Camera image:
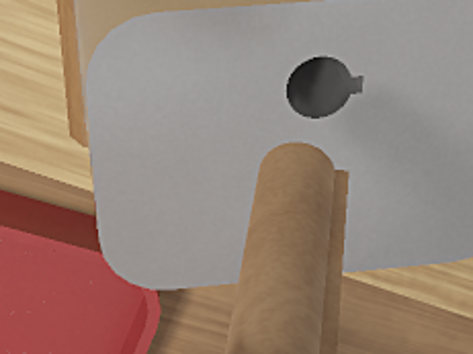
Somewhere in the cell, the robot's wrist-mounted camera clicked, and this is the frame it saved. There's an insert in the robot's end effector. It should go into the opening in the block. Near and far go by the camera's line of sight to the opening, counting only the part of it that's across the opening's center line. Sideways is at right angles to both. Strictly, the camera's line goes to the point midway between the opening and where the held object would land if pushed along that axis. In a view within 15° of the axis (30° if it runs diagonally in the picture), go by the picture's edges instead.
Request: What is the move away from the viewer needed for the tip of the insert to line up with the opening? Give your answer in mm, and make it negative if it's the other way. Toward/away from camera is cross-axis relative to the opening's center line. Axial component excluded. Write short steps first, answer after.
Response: Leading end at (297, 173), opening at (319, 87)
Gap along the axis ≈ 28.6 mm
Pushed straight in, it lands at (258, 77)
Its miss has a component of 35.8 px toward the viewer
Scale that way ≈ 6.08 px/mm
Offset = 35.8 / 6.08 = 5.9 mm
Answer: 5.9
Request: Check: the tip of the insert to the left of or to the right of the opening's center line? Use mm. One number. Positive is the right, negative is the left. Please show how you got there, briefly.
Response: Leading end at (297, 173), opening at (319, 87)
Gap along the axis ≈ 28.6 mm
Pushed straight in, it lands at (258, 77)
Its miss has a component of 51.2 px to the left
Scale that way ≈ 6.88 px/mm
Offset = 51.2 / 6.88 = 7.4 mm
Answer: -7.4
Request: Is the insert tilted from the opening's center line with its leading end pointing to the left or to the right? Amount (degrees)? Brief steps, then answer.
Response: Leading end at (297, 173)
30 mm back along its center line: (277, 322)
If it were straight, that would be at (354, 313)
The difference has a component of 73.4 px to the left
At about 9.51 px/mm, that's 73.4 / 9.51 = 7.7 mm
Its back end leans asin(7.7 / 30) = 15° that way, so its leading end points to the right
Answer: 15° right
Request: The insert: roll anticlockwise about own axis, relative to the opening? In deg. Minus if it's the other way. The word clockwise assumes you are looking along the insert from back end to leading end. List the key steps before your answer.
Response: Across its leading end, its midline runs from (257, 170) to (338, 176)
Matched to the opening, that would run from (257, 171) to (338, 175)
So it's rolled about 1° clockwise
Answer: -1
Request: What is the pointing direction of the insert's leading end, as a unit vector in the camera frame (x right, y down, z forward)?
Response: [0.12, -0.59, 0.80]
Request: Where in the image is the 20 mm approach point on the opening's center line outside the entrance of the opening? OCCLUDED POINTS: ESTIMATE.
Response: (351, 152)
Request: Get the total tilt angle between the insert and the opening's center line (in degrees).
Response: 16
